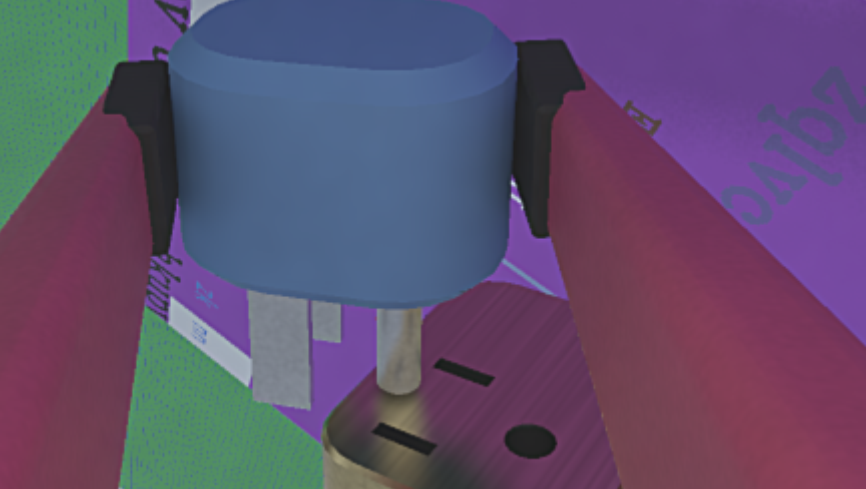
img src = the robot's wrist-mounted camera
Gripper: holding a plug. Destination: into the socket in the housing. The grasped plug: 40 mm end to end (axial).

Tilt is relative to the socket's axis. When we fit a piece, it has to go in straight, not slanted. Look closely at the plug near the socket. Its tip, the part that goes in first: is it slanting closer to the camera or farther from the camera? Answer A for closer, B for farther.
A
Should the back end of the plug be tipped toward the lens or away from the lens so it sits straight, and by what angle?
Toward the lens, 2°
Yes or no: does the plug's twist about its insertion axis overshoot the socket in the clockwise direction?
No
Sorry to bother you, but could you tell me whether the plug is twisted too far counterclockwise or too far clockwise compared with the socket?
Counterclockwise
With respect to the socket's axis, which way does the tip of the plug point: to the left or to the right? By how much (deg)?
1° left
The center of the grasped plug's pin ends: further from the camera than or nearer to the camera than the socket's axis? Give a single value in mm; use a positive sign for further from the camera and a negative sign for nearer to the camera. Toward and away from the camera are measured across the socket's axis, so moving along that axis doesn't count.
7
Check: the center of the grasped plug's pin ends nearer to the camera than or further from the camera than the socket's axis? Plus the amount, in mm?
7 mm further
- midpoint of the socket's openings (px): x=478, y=421
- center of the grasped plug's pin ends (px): x=345, y=376
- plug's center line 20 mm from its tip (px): x=343, y=214
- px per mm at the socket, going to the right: 9.8
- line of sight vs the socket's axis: 50°
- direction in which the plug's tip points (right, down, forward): [0.03, 0.91, 0.42]
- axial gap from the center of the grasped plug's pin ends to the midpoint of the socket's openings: 0 mm
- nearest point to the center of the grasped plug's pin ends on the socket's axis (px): x=478, y=417
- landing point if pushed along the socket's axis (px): x=345, y=379
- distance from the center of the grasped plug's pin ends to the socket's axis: 16 mm
